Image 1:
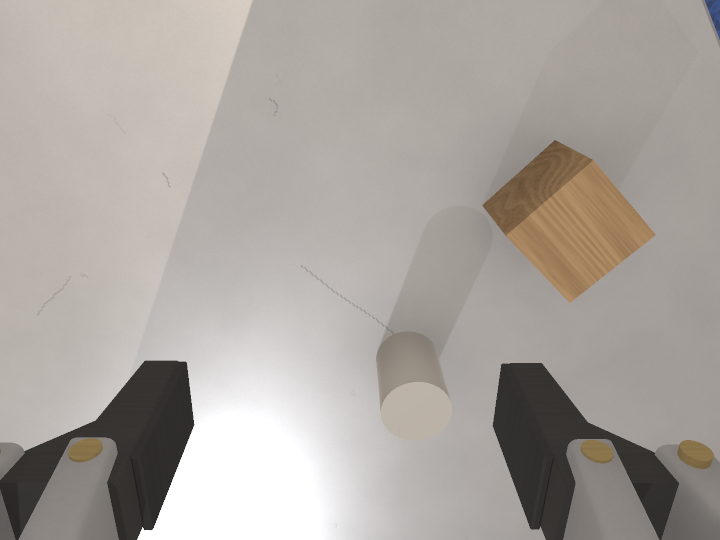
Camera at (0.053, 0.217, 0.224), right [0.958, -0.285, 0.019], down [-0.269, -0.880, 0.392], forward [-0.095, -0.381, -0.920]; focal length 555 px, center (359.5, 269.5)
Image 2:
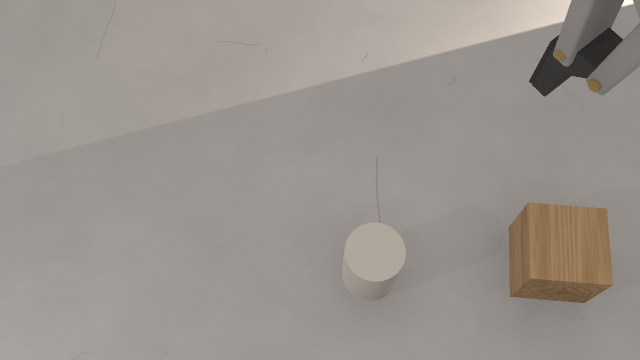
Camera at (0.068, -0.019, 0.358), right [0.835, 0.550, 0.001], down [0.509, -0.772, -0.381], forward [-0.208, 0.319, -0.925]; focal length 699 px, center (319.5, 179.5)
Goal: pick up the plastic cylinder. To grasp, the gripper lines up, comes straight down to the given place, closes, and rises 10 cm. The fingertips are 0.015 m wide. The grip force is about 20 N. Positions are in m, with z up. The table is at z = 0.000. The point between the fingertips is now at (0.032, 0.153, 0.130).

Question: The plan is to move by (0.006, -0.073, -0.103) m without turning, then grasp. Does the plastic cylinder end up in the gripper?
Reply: Yes

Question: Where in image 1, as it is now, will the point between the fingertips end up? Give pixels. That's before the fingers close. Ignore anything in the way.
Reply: (410, 383)

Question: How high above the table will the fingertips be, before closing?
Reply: 0.028 m

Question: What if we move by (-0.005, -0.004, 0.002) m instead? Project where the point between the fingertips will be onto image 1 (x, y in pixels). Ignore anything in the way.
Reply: (325, 420)

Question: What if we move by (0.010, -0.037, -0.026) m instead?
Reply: (422, 435)

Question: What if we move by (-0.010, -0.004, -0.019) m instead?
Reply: (308, 371)
